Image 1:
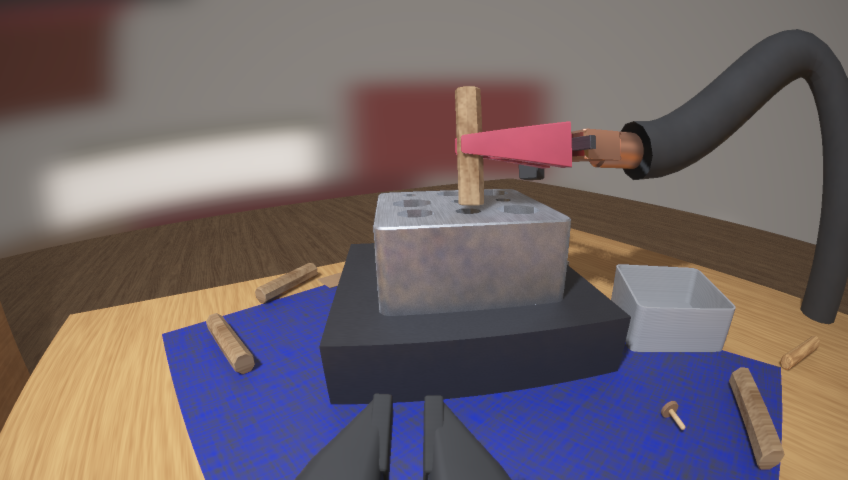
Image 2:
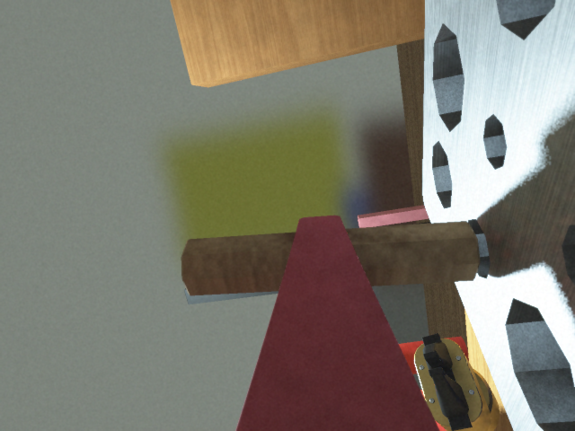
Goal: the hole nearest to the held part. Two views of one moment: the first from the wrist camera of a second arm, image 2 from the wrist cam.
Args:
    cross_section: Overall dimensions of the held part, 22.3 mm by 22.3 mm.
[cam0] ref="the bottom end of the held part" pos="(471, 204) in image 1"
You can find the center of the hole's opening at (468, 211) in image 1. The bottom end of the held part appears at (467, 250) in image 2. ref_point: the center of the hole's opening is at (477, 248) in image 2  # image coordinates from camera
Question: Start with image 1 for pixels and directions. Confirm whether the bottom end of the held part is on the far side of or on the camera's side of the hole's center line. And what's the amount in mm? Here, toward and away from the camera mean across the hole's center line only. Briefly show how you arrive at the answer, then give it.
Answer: Image 1: tip at (471, 204), hole at (468, 211)
Image 2: tip at (467, 250), hole at (477, 248)
Let g be the gap along the axis, d the offset away from image 1's camera, and s the offset to the right in image 1
s ≈ 2.9 mm
In image 1 it looks 6.0 mm out along the axis: 0.98 g + 0.21 d = 6.0
In image 2 it looks 0.3 mm across the axis (down is positive): -0.47 d + 0.89 s = 0.3
Solving: g = 5.1 mm, d = 4.9 mm
So: Far side, 4.9 mm

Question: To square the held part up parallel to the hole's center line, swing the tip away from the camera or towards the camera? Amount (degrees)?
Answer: Away, 7°

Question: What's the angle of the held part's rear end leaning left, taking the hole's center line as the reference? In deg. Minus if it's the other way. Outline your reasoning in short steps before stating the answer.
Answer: Tip at (471, 204)
50 mm back along its center line: (470, 151)
If it were straight, that would be at (471, 151)
The difference has a component of 1.3 px left
At about 1.09 px/mm, that's 1.3 / 1.09 = 1.2 mm
Its rear end leans asin(1.2 / 50) = 1° that way, so its tip points right
So: 1

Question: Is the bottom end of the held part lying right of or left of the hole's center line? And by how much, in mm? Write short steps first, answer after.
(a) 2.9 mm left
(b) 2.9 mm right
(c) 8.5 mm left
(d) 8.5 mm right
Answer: Tip at (471, 204), hole at (468, 211)
Gap along the axis ≈ 5.1 mm
Pushed straight in, it lands at (471, 210)
Its miss has a component of 3.1 px right
Scale that way ≈ 1.07 px/mm
Offset = 3.1 / 1.07 = 2.9 mm
So: b
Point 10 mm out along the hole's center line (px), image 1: (468, 200)
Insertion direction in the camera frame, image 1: [0.02, 0.96, 0.28]
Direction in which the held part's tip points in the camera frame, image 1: [0.03, 0.99, 0.16]
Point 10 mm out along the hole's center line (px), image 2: (450, 251)
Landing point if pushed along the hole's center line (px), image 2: (482, 248)

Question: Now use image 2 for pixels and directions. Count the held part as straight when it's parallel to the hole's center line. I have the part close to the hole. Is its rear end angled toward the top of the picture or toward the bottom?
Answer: Top

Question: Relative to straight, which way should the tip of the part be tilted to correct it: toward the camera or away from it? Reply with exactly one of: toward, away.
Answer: toward

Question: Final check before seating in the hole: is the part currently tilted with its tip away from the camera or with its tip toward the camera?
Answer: It is tilted with its tip 5° away from the camera.
